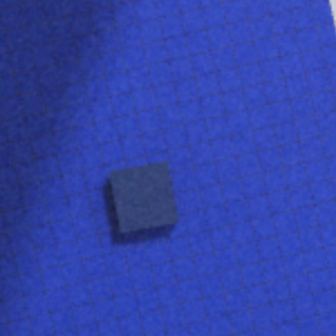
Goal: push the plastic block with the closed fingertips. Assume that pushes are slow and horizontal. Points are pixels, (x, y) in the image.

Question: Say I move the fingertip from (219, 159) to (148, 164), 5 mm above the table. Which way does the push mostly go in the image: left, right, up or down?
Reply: left

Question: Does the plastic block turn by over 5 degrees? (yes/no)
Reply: yes
